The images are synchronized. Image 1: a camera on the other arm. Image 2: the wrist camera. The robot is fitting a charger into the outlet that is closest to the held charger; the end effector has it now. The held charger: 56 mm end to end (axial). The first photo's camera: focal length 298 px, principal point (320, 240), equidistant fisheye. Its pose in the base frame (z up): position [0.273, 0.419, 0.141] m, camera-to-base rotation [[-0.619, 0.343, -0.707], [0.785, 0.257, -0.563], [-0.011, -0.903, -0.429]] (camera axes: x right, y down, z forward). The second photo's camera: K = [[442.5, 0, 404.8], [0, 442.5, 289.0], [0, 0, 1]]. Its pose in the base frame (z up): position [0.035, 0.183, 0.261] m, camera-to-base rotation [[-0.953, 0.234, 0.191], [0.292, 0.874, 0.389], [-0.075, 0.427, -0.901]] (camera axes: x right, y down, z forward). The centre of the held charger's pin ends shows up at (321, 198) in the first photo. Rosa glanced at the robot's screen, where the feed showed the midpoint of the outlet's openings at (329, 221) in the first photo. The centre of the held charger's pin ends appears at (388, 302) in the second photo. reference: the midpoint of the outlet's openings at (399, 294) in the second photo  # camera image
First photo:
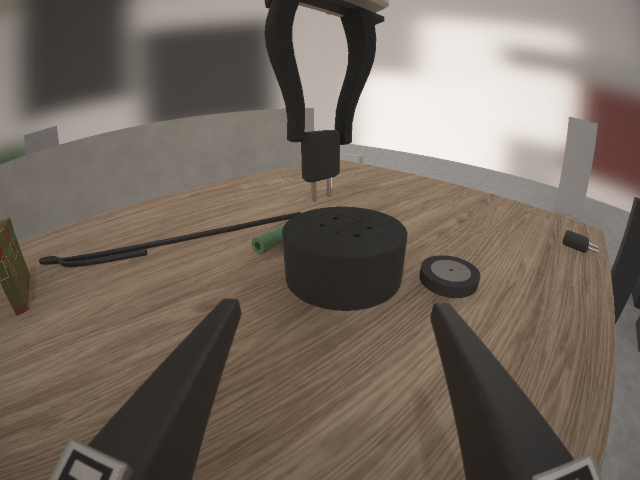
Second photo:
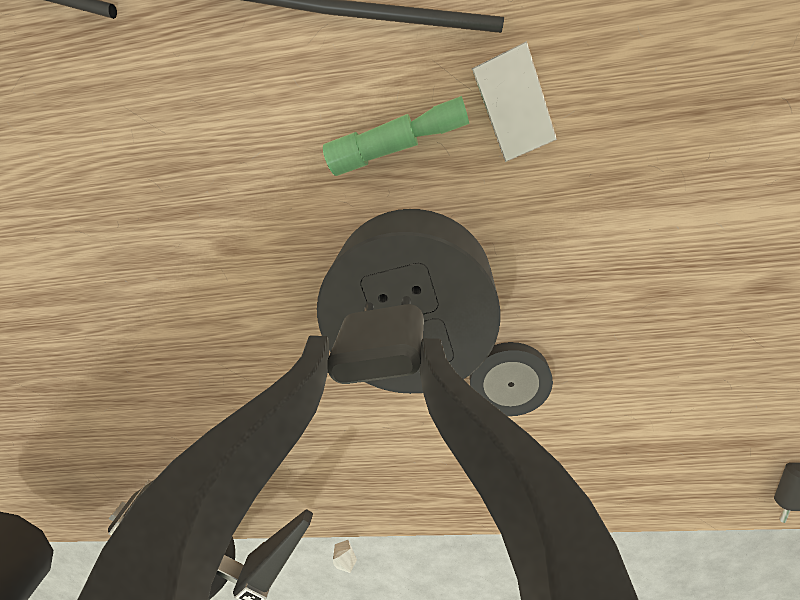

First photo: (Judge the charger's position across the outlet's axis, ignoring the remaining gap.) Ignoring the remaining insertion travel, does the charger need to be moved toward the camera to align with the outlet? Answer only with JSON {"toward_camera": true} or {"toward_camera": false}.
{"toward_camera": true}
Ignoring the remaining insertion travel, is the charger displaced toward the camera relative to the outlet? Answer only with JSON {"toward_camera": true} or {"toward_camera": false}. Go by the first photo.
{"toward_camera": false}
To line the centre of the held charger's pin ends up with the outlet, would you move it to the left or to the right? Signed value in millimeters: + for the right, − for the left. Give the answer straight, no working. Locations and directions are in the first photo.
+6.1
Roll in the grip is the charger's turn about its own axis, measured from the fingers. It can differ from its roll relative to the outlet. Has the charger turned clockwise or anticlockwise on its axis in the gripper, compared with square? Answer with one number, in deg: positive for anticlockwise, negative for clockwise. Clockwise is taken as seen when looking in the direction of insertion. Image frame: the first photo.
+15.8
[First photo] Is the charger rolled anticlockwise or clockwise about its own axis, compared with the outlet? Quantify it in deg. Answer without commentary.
clockwise, 4.4°
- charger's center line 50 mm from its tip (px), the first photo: (321, 138)
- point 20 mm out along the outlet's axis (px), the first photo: (329, 199)
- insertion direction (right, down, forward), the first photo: [0.01, 0.90, 0.43]
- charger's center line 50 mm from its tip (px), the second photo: (374, 360)
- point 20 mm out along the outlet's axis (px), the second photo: (396, 311)
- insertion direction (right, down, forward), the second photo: [0.08, -0.43, 0.90]
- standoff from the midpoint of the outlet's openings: 20.1 mm
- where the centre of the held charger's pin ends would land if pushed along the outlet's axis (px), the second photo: (392, 285)
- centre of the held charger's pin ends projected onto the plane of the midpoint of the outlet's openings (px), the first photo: (321, 220)
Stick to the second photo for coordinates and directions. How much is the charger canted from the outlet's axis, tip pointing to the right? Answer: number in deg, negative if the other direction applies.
0.0
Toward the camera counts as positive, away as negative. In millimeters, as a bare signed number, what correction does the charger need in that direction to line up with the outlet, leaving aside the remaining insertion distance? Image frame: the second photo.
-4.1
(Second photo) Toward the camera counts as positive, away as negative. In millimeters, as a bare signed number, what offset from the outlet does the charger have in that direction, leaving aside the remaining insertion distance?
4.1
